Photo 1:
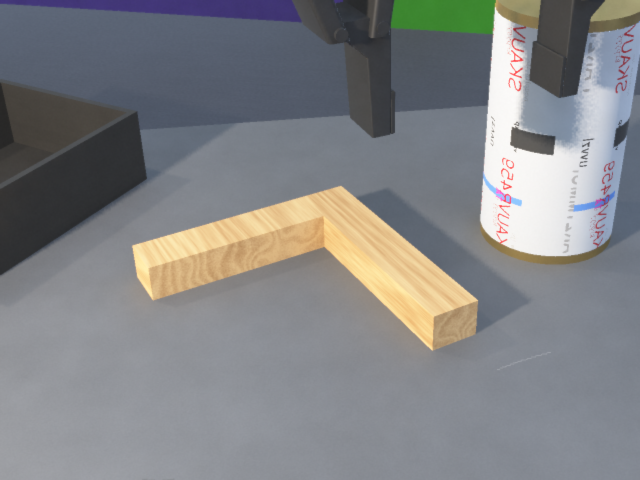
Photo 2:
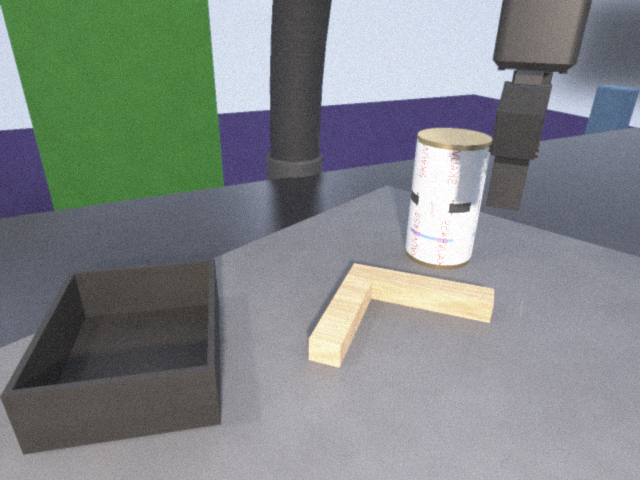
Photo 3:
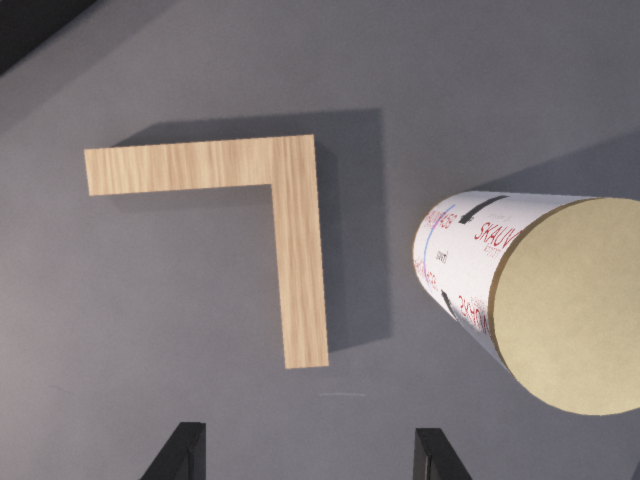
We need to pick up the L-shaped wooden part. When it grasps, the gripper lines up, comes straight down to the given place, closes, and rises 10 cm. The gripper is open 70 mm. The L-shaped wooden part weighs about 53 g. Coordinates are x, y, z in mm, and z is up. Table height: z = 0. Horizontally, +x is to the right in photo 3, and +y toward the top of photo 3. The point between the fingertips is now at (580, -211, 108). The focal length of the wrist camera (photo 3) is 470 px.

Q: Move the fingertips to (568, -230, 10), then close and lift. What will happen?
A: The fingers miss it, and close on air.
